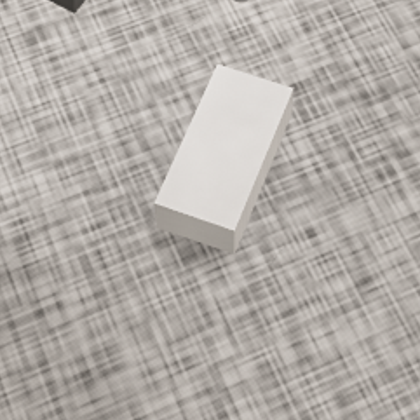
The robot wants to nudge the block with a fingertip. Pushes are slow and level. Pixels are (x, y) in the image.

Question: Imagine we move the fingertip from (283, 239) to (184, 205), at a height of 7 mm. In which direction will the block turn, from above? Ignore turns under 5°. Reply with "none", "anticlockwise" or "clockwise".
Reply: clockwise
